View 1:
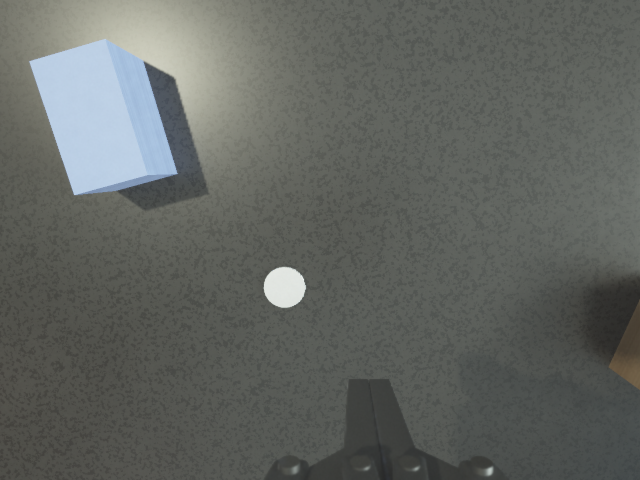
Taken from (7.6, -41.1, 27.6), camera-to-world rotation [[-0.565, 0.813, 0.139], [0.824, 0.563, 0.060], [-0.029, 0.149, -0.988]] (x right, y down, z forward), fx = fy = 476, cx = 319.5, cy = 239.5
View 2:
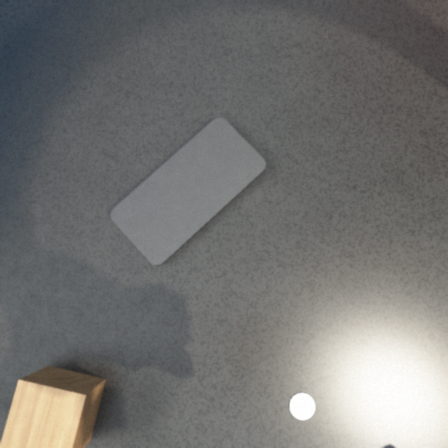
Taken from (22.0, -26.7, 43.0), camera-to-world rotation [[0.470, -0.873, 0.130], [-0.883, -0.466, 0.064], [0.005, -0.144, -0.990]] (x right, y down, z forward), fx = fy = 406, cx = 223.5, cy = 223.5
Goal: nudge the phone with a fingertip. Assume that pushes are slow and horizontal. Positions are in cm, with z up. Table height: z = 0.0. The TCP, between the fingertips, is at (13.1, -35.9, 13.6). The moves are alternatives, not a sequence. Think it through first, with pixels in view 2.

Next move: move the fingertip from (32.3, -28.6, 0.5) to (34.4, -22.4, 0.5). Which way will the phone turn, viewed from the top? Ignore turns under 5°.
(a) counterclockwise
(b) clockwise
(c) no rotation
Center of mass: (189, 190)
Path: (283, 206) to (241, 162)
Looking along the push, its line passes 6.2 cm right of the center of mass.
Pushing on the right turns it counterclockwise.
Answer: a

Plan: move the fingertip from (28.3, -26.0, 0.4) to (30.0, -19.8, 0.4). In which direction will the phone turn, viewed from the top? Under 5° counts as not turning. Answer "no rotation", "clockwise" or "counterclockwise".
Center of mass: (189, 190)
Path: (244, 227) to (200, 186)
Looking along the push, its line passes 1.1 cm right of the center of mass.
Pushing on the right turns it counterclockwise.
Answer: counterclockwise

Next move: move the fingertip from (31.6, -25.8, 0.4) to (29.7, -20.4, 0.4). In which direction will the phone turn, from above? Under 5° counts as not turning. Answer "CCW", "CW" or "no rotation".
Center of mass: (189, 190)
Path: (256, 199) to (204, 191)
Looking along the push, its line passes 0.1 cm right of the center of mass.
The fingertip meets that side 38° from head-on, so it slides along it, and the force ends up right of the center of mass.
That turns it counterclockwise.
Answer: CCW

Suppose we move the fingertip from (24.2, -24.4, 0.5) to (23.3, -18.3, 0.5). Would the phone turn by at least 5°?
Center of mass: (189, 190)
Path: (213, 254) to (157, 234)
Looking along the push, its line passes 5.6 cm left of the center of mass.
Pushing on the left turns it clockwise.
Answer: Yes

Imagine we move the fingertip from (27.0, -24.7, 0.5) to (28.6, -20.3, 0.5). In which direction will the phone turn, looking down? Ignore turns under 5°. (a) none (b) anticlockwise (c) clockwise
Center of mass: (189, 190)
Path: (228, 231) to (198, 200)
The line of the push goes through the center of mass.
That leaves almost no lever to turn it.
Answer: a
